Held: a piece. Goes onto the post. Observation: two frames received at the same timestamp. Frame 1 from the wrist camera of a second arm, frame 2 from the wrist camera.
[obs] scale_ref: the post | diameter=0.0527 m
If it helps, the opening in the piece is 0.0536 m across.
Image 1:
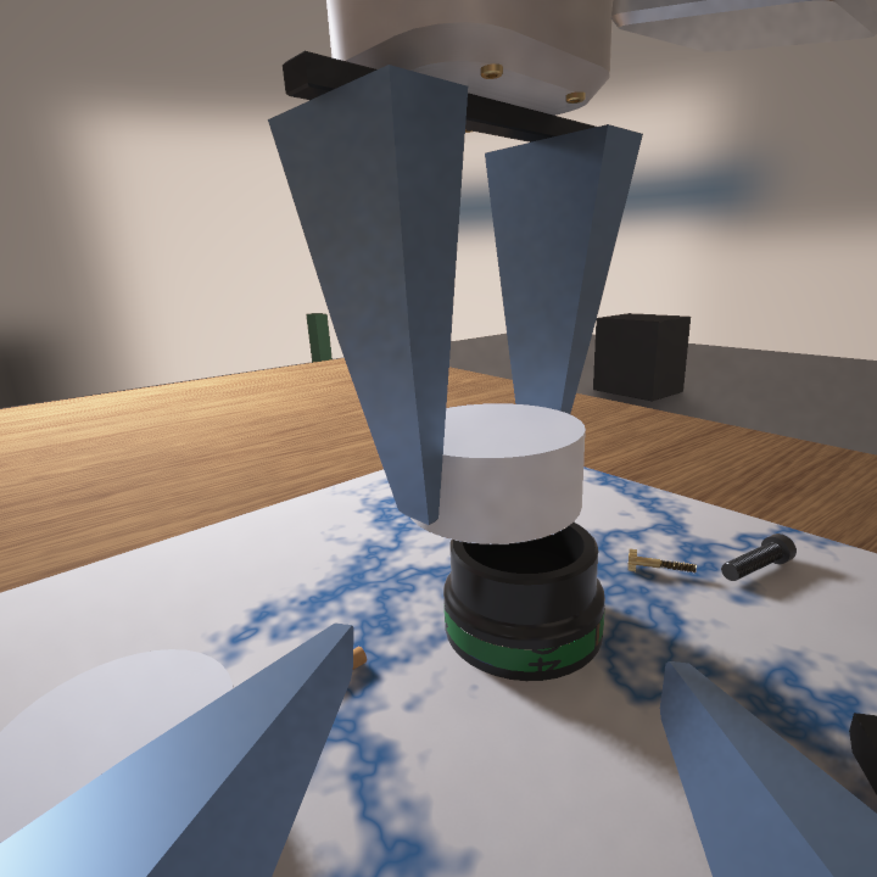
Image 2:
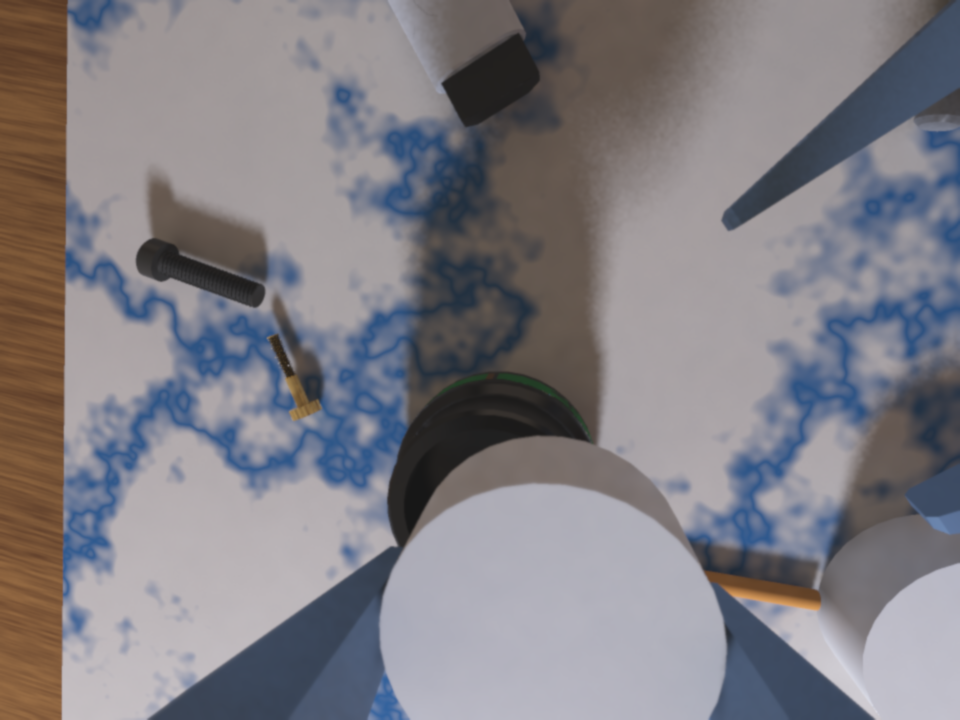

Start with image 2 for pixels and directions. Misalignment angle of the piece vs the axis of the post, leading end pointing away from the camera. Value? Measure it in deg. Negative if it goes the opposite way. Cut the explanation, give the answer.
0

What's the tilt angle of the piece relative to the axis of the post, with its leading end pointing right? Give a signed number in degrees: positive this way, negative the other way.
0
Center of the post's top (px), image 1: [522, 540]
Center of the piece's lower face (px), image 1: [492, 501]
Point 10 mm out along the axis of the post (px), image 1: [522, 515]
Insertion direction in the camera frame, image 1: [0.05, 0.94, 0.32]
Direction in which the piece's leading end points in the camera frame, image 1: [0.05, 0.94, 0.32]
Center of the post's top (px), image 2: [487, 512]
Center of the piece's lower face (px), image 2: [547, 565]
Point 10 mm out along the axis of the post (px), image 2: [482, 530]
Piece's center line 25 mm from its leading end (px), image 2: [546, 643]
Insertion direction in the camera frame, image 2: [0.13, -0.16, 0.98]
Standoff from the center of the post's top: 20.9 mm
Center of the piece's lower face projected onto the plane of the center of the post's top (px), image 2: [547, 522]
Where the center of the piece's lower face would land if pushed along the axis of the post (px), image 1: [493, 556]
